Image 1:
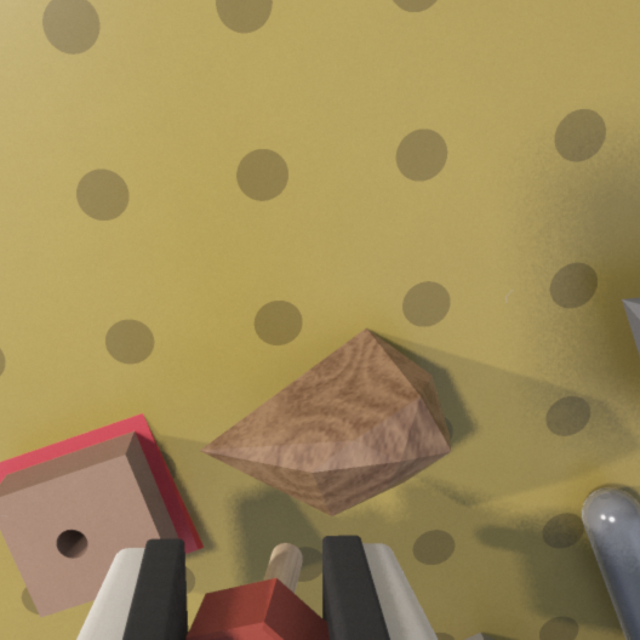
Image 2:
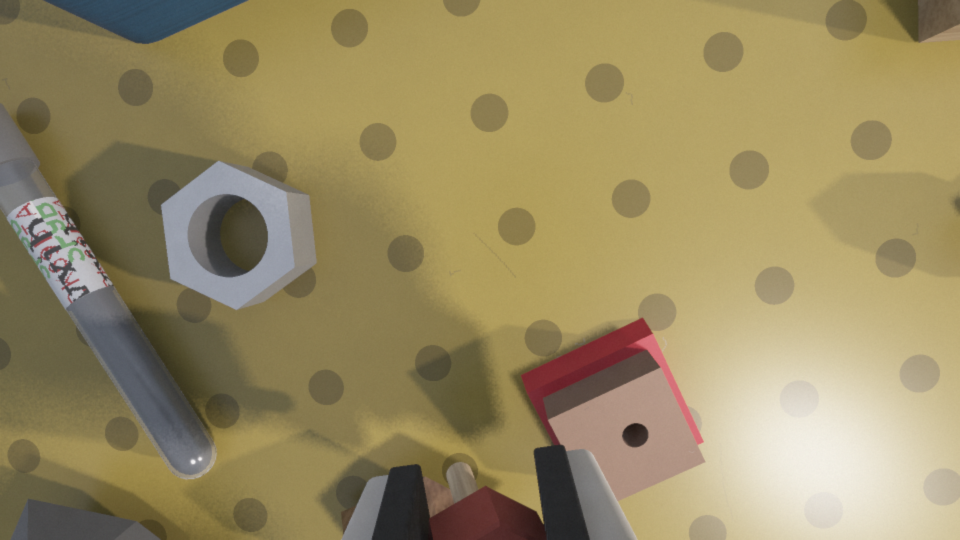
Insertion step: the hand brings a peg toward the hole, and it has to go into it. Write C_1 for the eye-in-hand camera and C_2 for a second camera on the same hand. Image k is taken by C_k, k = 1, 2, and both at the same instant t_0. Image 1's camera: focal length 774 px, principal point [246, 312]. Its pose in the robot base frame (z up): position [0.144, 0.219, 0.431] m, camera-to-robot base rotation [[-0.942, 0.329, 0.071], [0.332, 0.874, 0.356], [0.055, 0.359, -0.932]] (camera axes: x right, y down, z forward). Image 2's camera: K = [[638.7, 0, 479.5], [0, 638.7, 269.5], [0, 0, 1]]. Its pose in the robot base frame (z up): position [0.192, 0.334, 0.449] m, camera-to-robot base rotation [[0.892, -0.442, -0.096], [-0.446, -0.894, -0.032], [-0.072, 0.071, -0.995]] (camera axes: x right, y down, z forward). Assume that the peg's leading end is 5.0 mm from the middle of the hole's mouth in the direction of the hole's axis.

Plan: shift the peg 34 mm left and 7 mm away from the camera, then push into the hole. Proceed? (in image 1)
No. Tilt the peg's back end 11° right, pivoting on its leading end. Then make that move, and slide it straight in.
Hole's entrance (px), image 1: [72, 544]
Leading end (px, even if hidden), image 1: [287, 555]
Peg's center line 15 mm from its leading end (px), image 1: [271, 611]
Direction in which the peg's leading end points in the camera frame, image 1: [0.20, -0.21, 0.96]
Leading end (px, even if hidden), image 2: [458, 472]
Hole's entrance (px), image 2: [635, 435]
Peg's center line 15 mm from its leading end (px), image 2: [473, 517]
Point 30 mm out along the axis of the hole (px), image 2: [683, 529]
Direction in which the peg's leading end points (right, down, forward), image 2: [-0.19, -0.19, 0.96]
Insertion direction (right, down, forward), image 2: [0.00, -0.21, 0.98]
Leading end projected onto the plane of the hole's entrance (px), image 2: [459, 459]
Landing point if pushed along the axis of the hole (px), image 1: [286, 539]
